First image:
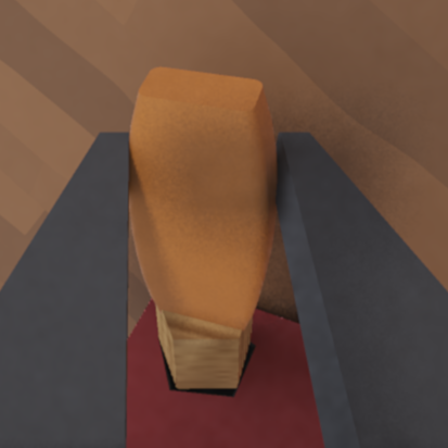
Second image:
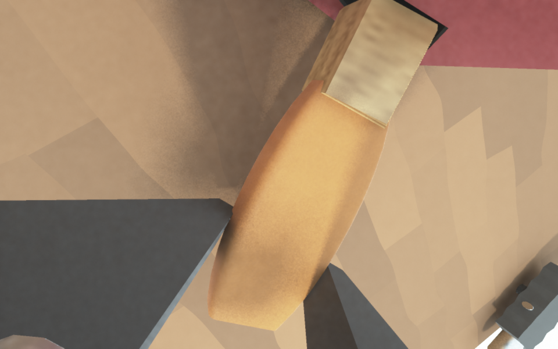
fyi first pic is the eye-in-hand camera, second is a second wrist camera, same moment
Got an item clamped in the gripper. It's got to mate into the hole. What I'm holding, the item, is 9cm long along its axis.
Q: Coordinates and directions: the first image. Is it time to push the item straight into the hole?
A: No. Turn the item 7° clockwise, as seen from its tail end. Then slide it straight in.
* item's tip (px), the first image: (205,354)
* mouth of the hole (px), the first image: (205,355)
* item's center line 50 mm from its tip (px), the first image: (203,232)
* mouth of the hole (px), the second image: (391,22)
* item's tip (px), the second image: (390,23)
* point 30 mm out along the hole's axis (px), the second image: (336,130)
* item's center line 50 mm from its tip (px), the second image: (302,196)
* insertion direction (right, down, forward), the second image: [0.44, -0.89, -0.16]
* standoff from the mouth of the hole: 0 mm
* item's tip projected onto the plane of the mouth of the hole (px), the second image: (390,22)
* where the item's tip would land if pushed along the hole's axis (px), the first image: (205,354)
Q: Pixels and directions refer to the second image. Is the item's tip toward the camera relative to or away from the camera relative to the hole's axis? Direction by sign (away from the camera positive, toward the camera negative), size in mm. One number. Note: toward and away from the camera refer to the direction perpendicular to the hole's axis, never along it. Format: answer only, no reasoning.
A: 0
